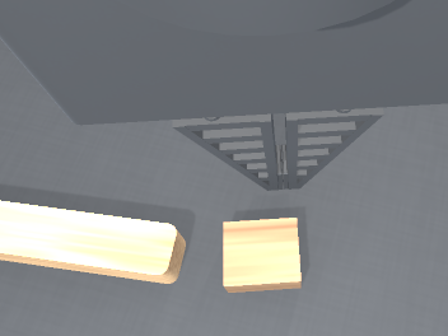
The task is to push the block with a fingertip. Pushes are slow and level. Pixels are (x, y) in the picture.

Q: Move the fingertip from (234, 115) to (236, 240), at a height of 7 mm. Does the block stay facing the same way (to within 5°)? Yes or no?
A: No
